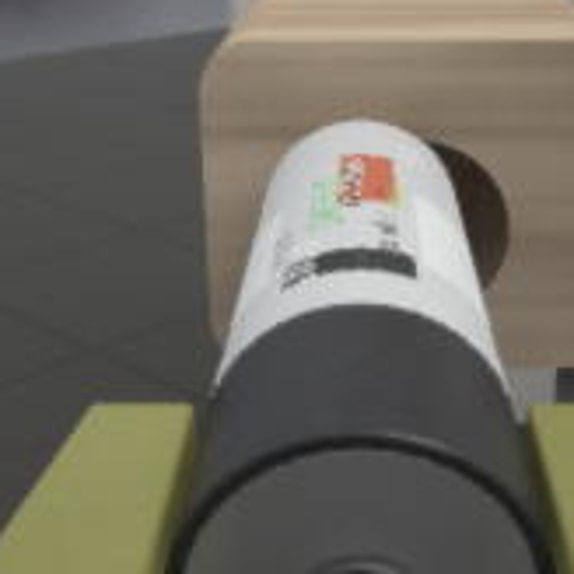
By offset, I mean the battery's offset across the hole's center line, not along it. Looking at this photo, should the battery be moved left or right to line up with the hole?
It should be moved right.
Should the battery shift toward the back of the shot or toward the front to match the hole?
Toward the back
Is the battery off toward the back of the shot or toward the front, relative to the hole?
Toward the front
